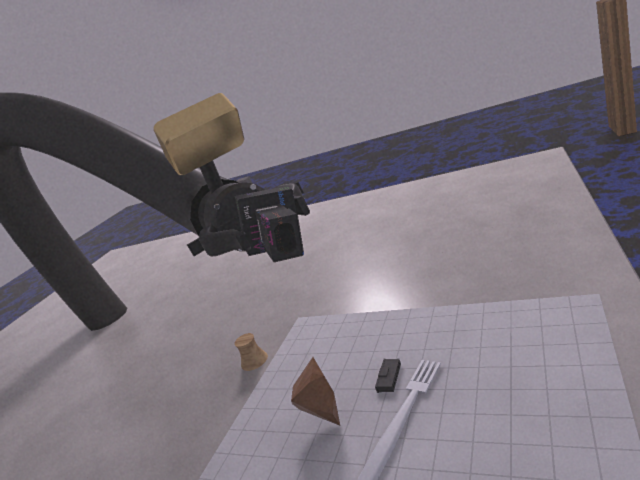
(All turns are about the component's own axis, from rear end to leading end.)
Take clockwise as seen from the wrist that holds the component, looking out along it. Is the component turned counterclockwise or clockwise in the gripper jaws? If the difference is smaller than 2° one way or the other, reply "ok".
counterclockwise
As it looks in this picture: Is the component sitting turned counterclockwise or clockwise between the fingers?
clockwise
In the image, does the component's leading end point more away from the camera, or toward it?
toward
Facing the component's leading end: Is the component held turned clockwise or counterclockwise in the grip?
clockwise
